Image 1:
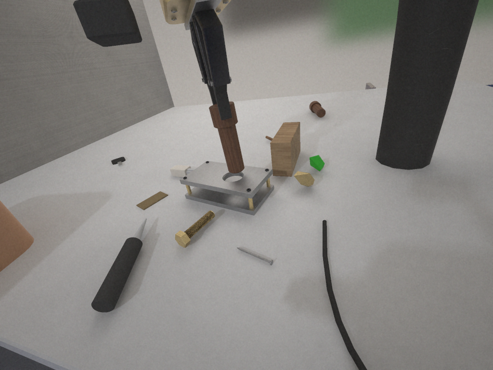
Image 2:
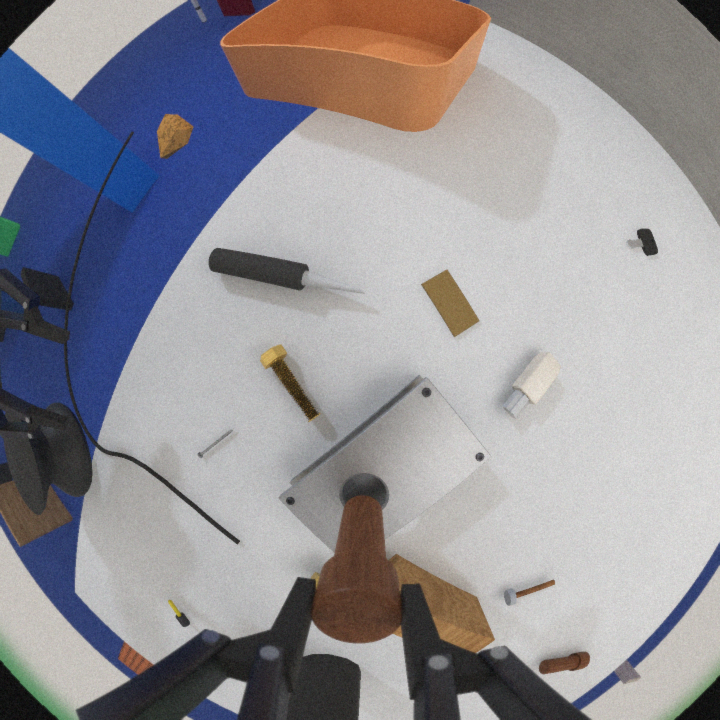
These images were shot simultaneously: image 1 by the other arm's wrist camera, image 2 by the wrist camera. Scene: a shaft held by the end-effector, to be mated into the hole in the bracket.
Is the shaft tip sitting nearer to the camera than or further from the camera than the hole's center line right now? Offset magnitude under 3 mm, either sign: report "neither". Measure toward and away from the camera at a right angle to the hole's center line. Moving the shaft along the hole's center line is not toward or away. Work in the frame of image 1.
neither

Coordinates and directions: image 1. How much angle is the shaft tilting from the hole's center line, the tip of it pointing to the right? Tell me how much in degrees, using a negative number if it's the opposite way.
+2.7

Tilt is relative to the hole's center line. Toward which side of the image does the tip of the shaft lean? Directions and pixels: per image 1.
Right
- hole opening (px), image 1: [233, 176]
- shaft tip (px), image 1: [236, 170]
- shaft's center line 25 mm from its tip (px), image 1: [232, 152]
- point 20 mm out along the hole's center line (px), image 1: [230, 162]
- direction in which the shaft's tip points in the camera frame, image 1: [0.18, 0.84, 0.51]
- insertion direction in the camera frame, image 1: [0.14, 0.85, 0.51]
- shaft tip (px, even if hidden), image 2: [362, 510]
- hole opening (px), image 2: [364, 495]
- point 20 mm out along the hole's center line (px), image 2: [362, 512]
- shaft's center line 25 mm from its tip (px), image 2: [361, 533]
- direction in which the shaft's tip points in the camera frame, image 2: [0.01, 0.05, 1.00]
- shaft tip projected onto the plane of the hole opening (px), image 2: [363, 504]
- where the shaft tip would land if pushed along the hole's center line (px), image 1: [237, 175]
